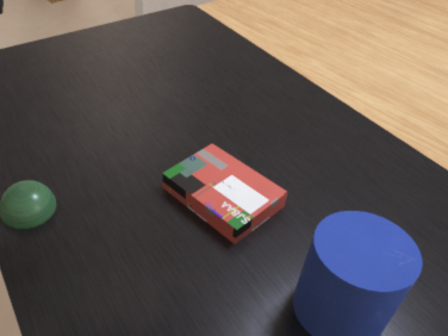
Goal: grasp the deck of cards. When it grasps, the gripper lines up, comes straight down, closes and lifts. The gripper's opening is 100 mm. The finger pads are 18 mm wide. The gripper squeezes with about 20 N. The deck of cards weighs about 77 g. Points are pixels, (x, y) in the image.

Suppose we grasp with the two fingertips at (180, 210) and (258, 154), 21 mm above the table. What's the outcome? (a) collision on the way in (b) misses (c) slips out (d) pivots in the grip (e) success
b
